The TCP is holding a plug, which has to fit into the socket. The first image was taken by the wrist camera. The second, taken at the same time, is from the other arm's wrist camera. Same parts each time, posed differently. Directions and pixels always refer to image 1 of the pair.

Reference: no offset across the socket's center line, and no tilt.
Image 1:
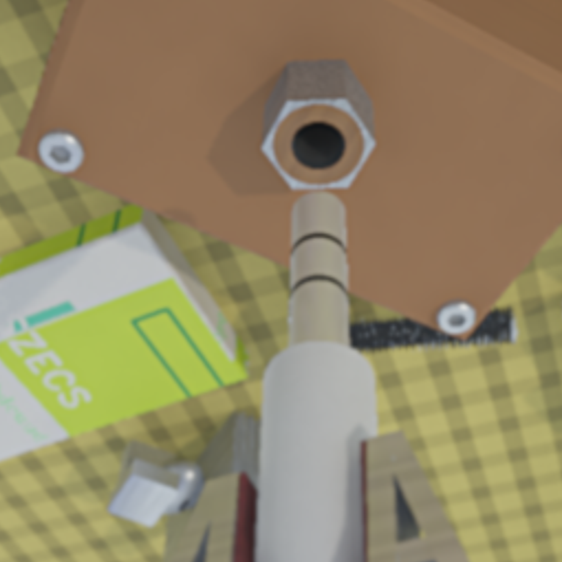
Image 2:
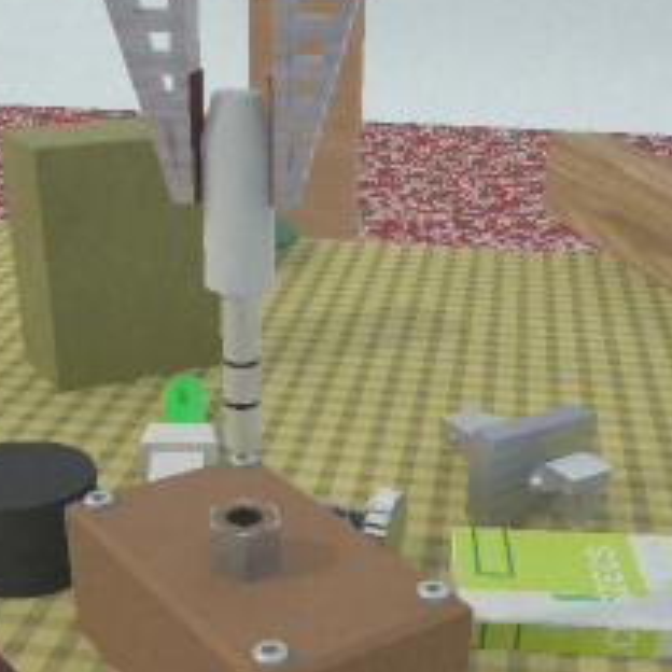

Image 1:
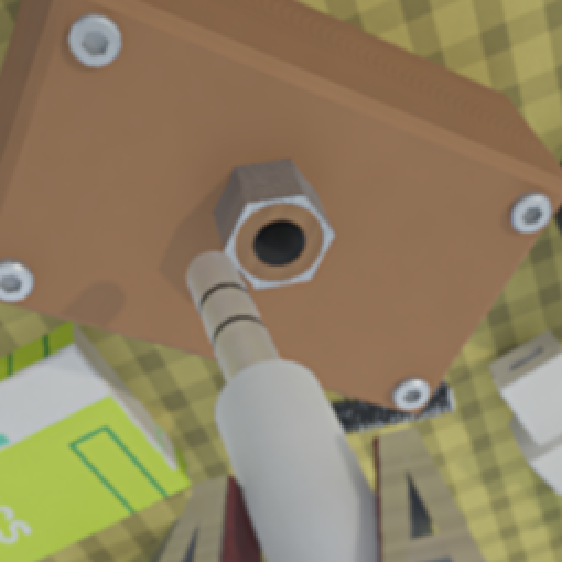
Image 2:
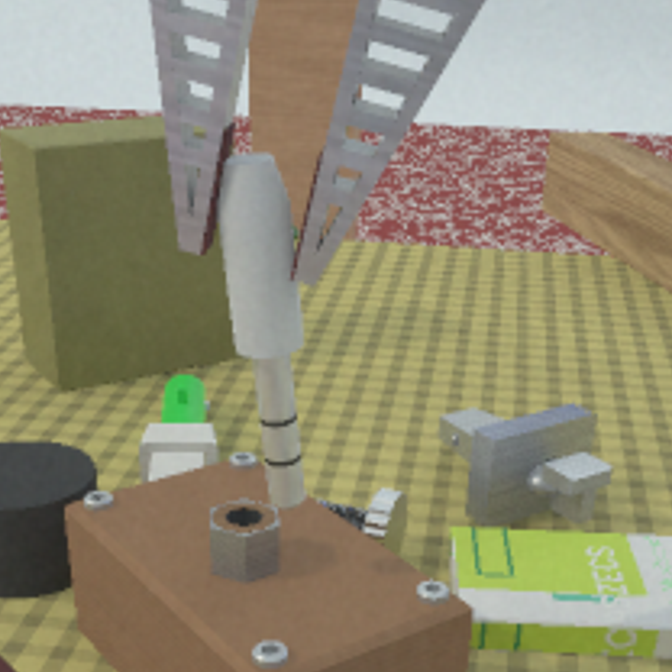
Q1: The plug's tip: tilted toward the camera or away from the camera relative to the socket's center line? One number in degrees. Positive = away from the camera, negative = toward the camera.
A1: 3
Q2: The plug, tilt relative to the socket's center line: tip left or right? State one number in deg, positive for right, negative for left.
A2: -5
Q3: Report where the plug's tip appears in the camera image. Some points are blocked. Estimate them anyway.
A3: (210, 271)
